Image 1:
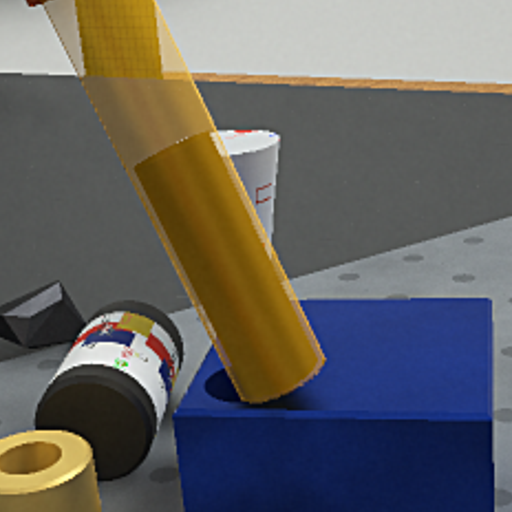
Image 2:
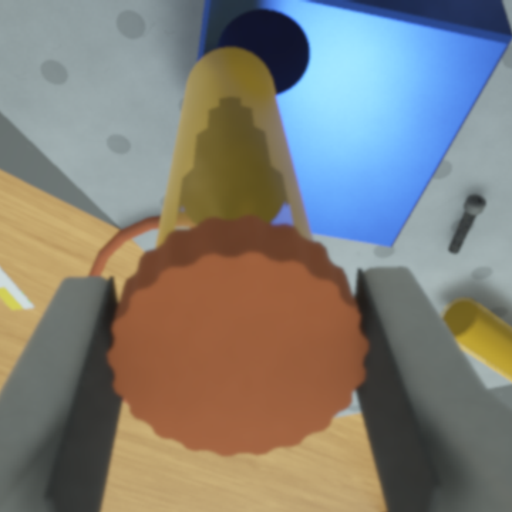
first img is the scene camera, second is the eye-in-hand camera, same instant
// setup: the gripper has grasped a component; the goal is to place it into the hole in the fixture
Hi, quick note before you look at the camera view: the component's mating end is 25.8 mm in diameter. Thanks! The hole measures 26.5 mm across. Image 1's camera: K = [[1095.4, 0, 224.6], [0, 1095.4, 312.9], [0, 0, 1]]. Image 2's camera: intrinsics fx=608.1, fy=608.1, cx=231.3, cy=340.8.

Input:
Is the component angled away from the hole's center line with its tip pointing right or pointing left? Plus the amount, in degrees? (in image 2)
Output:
left, 3 deg

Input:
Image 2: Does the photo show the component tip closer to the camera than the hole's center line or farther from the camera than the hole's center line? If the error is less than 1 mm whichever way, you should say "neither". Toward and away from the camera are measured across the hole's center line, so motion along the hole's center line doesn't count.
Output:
farther

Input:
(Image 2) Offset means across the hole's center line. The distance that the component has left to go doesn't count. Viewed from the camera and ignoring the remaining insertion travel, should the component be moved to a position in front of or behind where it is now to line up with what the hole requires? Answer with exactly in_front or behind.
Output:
in_front

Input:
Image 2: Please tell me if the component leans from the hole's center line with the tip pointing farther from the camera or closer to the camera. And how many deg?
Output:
farther, 21 deg

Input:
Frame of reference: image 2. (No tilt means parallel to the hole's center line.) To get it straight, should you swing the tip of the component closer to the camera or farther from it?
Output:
closer
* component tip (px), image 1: (283, 380)
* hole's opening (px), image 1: (250, 382)
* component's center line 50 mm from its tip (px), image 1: (204, 218)
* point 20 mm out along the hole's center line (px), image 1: (243, 317)
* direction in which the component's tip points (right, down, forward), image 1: [0.43, 0.87, 0.24]
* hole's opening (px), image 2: (263, 55)
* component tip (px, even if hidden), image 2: (229, 94)
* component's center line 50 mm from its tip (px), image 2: (231, 154)
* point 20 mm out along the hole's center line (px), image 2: (260, 99)
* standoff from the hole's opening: 4.3 mm
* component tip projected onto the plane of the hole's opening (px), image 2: (230, 86)
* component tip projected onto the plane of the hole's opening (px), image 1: (285, 394)
